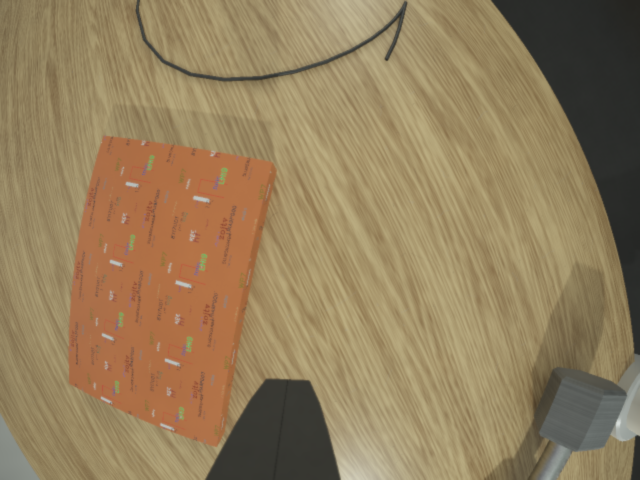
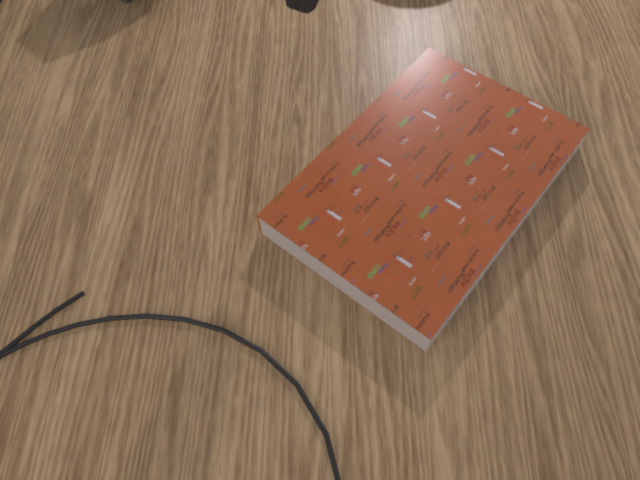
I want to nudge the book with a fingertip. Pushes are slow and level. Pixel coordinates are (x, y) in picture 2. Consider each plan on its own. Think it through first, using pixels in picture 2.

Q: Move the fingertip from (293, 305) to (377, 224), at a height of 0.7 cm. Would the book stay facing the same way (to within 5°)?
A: Center of mass: (427, 179)
Looking along the push, its line passes 0.3 cm left of the center of mass.
That leaves almost no lever to turn it.
Answer: Yes

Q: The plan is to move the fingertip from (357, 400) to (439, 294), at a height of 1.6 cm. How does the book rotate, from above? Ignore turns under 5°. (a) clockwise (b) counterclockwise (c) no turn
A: Center of mass: (427, 179)
Looking along the push, its line passes 5.1 cm right of the center of mass.
Pushing on the right turns it counterclockwise.
Answer: b
